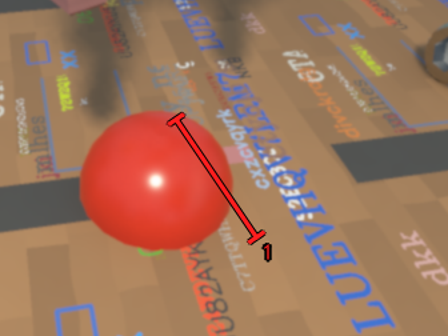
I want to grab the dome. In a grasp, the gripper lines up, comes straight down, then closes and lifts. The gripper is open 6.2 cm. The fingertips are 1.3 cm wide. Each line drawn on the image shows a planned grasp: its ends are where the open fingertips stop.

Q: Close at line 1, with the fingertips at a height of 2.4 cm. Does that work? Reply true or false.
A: false
